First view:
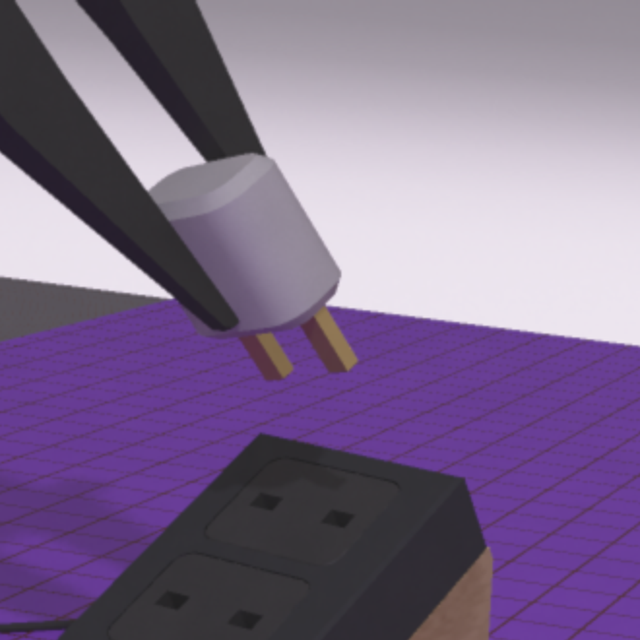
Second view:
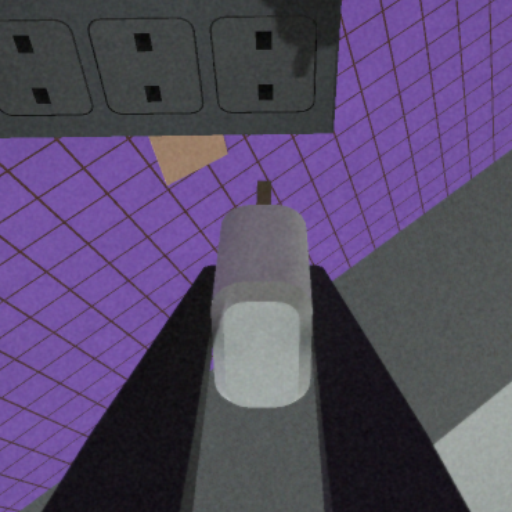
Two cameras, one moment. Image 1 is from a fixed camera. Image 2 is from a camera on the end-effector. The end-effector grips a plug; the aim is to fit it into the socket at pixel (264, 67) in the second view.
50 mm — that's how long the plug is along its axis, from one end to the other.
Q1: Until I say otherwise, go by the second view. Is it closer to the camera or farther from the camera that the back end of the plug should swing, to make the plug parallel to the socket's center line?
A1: farther
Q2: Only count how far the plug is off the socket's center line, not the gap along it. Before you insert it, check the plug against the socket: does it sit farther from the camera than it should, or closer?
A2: Farther
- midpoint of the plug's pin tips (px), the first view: [312, 372]
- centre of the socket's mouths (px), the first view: [301, 510]
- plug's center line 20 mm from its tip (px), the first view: [265, 297]
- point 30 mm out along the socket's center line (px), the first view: [263, 410]
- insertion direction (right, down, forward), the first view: [0.16, 0.70, 0.69]
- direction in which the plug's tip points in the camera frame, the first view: [0.41, 0.74, 0.53]
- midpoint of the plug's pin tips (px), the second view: [264, 220]
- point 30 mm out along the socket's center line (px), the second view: [263, 135]
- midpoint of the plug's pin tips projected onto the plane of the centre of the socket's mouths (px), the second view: [265, 112]
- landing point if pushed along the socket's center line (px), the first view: [368, 526]
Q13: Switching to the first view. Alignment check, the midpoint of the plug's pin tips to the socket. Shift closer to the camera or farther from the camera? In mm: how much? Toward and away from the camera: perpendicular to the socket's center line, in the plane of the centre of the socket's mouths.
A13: 15.2 mm farther
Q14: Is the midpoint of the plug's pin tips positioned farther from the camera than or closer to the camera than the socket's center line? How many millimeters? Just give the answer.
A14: 15.2 mm closer
